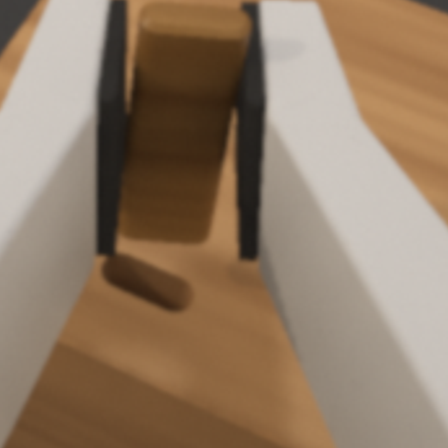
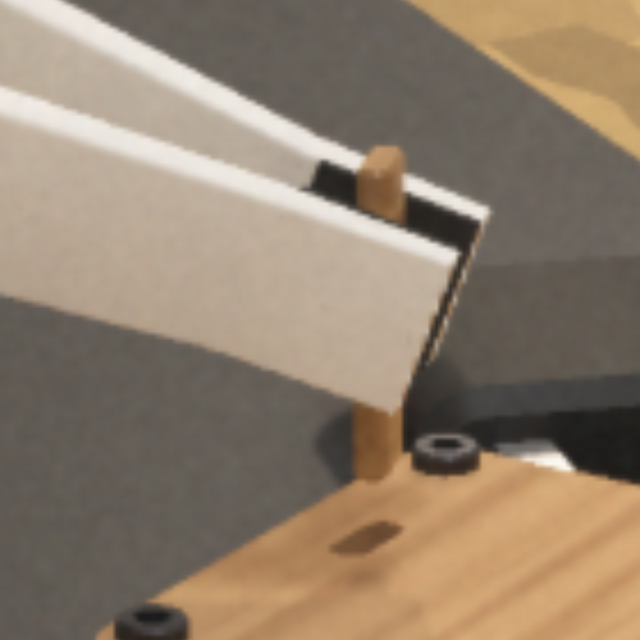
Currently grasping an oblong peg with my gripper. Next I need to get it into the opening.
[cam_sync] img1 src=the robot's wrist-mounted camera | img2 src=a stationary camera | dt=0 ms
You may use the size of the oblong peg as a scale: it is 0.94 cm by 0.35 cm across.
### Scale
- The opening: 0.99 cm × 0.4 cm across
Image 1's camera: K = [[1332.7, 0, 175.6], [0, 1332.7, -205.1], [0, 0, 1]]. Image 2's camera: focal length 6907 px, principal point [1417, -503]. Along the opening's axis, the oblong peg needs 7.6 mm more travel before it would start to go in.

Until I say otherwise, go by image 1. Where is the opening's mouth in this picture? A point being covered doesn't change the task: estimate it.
[147, 282]
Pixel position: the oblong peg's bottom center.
[162, 229]
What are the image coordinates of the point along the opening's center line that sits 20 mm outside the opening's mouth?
[171, 157]
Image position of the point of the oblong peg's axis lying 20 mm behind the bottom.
[182, 99]
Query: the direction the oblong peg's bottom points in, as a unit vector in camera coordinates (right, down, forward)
[-0.09, 0.77, 0.63]
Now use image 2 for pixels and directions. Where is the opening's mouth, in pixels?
[366, 539]
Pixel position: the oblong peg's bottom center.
[377, 467]
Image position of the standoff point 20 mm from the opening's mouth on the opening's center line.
[373, 343]
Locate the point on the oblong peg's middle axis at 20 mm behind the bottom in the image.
[379, 268]
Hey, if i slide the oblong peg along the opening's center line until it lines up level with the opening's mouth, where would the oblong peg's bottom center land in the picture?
[375, 542]
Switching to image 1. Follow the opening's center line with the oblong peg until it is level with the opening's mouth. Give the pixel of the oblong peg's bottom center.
[153, 274]
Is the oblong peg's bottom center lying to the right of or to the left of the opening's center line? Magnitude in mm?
0 mm
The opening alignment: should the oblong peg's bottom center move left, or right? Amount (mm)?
0 mm
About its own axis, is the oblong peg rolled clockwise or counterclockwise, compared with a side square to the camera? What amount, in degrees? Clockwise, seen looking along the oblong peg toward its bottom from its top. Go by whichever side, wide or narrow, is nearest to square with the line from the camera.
6° counterclockwise
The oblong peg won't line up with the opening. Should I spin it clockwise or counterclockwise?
Spin it 21° clockwise.
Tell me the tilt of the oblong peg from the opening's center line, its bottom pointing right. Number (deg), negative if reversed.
1
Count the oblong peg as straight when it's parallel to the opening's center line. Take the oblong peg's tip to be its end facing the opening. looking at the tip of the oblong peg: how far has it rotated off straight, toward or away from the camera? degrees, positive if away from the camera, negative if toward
+2°
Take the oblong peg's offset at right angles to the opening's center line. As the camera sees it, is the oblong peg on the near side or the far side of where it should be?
the far side
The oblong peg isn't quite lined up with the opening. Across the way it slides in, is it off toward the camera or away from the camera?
away
